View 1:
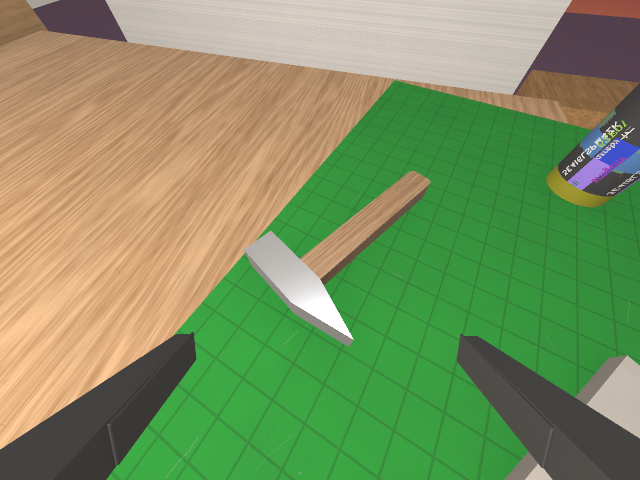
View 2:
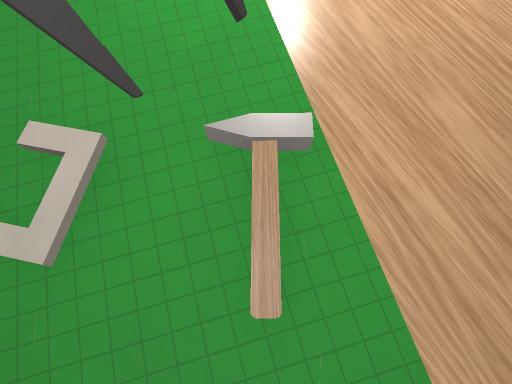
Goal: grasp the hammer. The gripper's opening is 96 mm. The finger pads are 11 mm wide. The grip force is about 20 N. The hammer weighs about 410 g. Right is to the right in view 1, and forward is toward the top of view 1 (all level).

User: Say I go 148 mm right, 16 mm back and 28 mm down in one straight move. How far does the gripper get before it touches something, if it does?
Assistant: All the way
